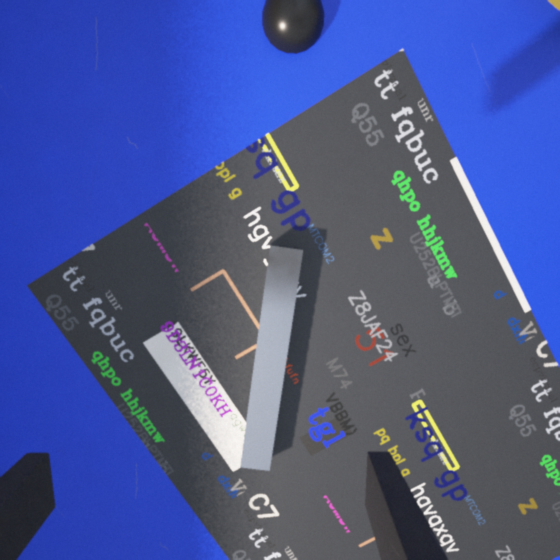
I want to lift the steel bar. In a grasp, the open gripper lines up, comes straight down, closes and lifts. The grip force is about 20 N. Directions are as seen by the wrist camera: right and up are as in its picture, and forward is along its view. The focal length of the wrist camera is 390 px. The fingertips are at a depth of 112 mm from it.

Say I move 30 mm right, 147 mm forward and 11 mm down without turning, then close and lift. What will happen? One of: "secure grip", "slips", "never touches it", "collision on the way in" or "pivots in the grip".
secure grip

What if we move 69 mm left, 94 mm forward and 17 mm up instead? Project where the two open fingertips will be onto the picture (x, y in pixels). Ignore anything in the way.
[26, 357] and [197, 357]

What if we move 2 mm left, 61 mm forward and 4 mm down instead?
[129, 419] and [332, 418]

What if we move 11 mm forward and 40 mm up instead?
[73, 336] and [358, 335]

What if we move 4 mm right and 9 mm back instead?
[48, 498] and [389, 496]

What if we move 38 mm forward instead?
[110, 429] and [344, 428]

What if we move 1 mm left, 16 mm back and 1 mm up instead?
[11, 509] and [376, 507]
